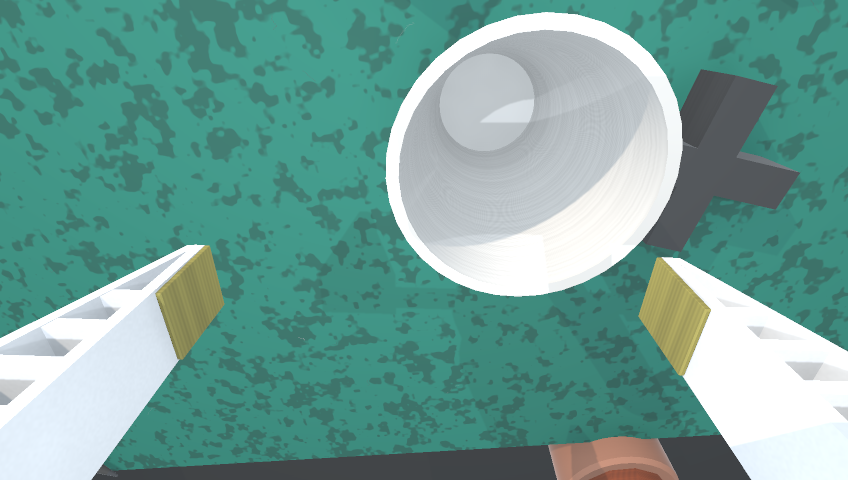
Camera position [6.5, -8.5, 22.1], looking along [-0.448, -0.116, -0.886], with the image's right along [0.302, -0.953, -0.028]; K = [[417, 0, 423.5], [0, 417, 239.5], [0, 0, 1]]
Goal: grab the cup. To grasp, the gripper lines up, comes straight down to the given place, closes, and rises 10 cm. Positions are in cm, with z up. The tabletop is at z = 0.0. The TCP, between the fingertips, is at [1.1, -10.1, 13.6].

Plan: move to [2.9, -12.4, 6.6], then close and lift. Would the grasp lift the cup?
Yes.

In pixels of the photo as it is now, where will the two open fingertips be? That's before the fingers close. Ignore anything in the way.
[365, 156] and [643, 163]

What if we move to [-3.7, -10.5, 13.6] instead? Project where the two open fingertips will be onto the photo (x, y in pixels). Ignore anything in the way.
[217, 407] and [569, 419]

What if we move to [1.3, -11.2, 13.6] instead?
[260, 280] and [688, 293]
